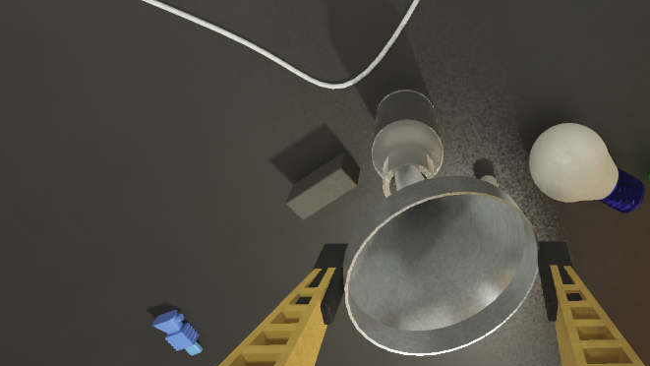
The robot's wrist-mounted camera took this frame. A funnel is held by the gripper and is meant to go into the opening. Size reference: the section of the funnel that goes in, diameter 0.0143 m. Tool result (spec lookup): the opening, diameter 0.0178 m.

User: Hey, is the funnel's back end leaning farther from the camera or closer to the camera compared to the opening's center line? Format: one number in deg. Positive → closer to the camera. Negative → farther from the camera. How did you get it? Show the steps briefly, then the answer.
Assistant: Tip at (407, 176)
50 mm back along its center line: (434, 241)
If it were straight, that would be at (410, 247)
The difference has a component of 2.5 px closer to the camera
At about 2.39 px/mm, that's 2.5 / 2.39 = 1.0 mm
Its back end leans asin(1.0 / 50) = 1° that way, so its tip points farther from the camera
Answer: 1

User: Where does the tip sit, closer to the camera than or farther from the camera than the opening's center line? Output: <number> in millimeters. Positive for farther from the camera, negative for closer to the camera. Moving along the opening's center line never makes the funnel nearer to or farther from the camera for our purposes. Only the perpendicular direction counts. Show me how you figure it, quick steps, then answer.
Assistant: Tip at (407, 176), opening at (409, 186)
Gap along the axis ≈ 1.6 mm
Pushed straight in, it lands at (407, 175)
Its miss has a component of 11.5 px closer to the camera
Scale that way ≈ 1.97 px/mm
Offset = 11.5 / 1.97 = 5.8 mm
Answer: -5.8

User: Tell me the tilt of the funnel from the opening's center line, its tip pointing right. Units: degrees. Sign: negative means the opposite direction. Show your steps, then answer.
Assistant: Tip at (407, 176)
50 mm back along its center line: (434, 241)
If it were straight, that would be at (410, 247)
The difference has a component of 23.9 px right
At about 2.97 px/mm, that's 23.9 / 2.97 = 8.0 mm
Its back end leans asin(8.0 / 50) = 9° that way, so its tip points left
Answer: -9
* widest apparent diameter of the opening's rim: 40 px
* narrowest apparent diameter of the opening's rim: 34 px
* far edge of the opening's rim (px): (410, 203)
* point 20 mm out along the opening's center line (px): (410, 210)
